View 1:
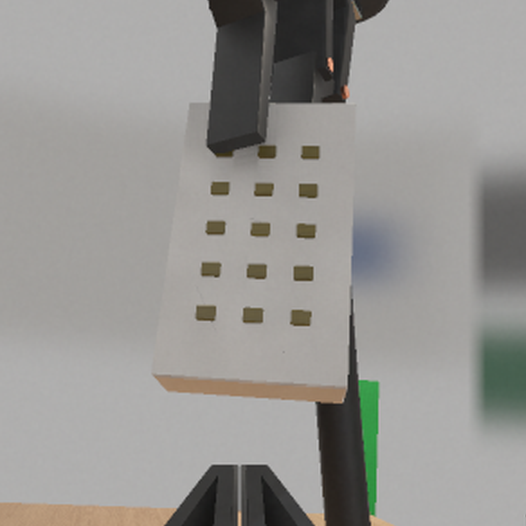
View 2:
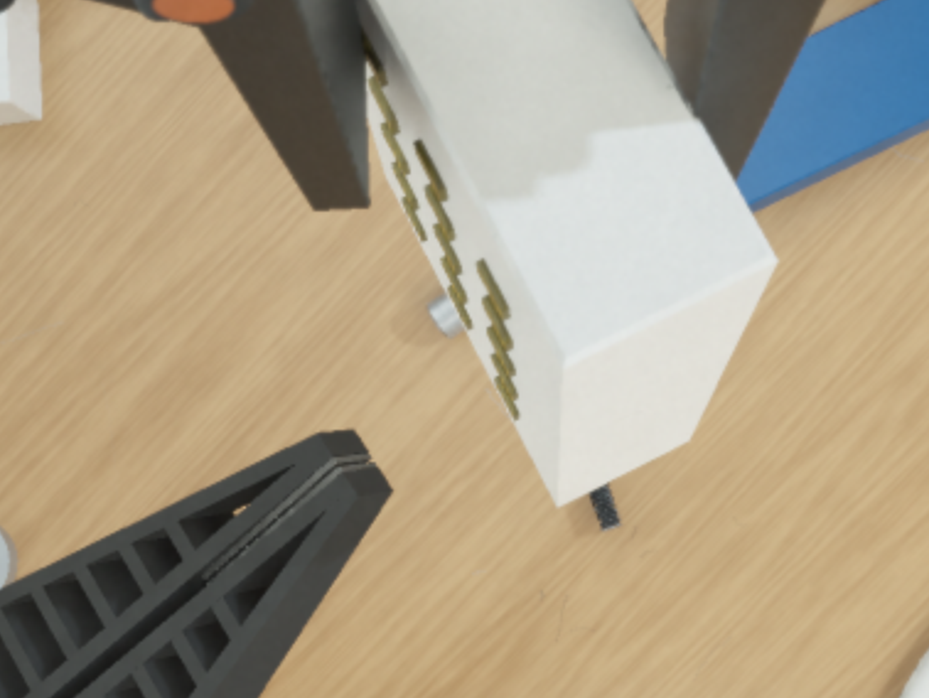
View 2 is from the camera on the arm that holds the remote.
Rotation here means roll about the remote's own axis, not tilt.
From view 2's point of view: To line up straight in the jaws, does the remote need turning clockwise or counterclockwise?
clockwise
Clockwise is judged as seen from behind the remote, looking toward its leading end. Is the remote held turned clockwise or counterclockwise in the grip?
counterclockwise
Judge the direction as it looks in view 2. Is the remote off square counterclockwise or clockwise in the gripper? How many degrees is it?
24.2° counterclockwise
